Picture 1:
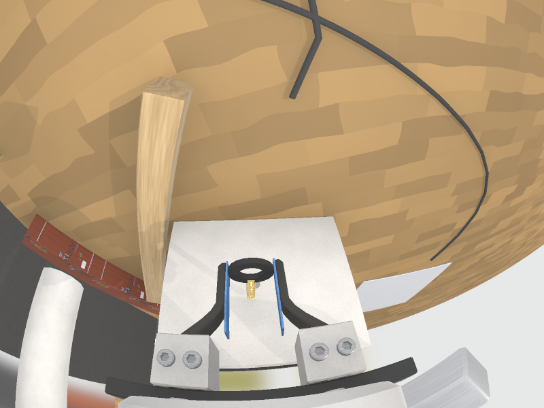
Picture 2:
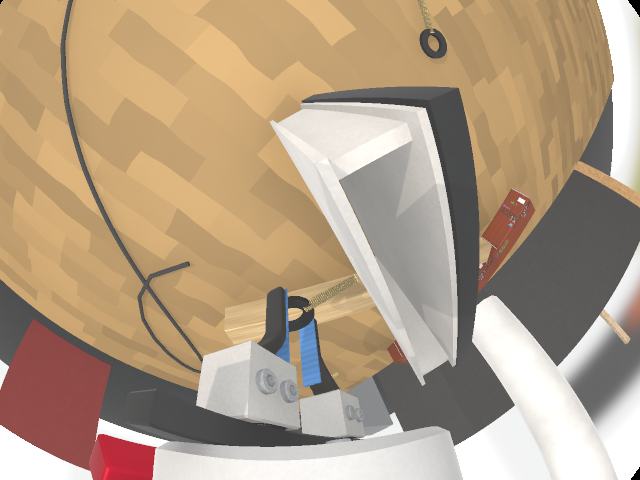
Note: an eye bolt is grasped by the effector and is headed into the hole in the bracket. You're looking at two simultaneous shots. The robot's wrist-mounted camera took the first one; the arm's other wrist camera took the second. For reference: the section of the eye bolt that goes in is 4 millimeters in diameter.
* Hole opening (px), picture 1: (255, 283)
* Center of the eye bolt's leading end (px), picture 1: (250, 296)
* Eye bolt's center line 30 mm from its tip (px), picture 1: (250, 268)
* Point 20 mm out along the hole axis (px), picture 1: (255, 265)
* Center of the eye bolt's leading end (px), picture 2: (356, 278)
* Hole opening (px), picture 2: (352, 258)
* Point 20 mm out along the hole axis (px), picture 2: (306, 284)
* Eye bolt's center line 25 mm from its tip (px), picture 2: (297, 311)
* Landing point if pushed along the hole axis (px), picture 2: (361, 275)
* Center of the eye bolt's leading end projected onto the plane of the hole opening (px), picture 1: (250, 297)
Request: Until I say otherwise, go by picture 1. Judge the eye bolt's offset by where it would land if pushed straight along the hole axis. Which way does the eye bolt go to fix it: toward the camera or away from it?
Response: Away from the camera, 7.6 mm.
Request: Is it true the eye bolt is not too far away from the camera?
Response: Yes
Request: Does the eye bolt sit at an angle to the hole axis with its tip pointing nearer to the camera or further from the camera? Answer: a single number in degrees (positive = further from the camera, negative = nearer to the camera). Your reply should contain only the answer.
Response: 1
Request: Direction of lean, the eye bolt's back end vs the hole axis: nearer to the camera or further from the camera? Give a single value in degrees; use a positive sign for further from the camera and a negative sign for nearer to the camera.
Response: -1
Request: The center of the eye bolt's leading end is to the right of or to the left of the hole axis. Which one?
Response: Left
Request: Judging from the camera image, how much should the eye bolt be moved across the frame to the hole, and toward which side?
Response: 2.2 mm toward the right
